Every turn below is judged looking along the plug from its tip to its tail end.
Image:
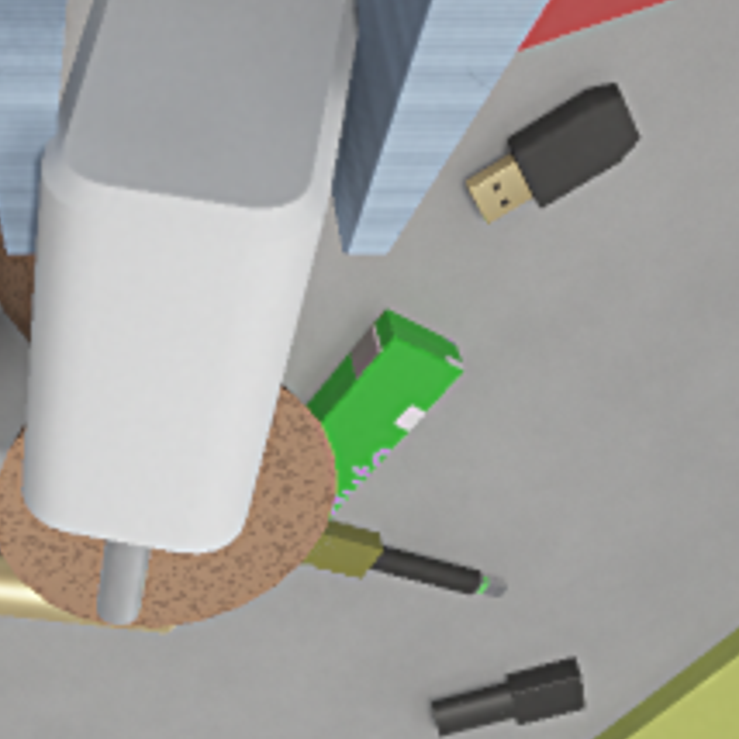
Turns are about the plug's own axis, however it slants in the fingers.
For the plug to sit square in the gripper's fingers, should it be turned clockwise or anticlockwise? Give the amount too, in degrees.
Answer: clockwise, 13.5°
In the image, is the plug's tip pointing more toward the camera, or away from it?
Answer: away
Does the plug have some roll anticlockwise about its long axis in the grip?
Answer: yes
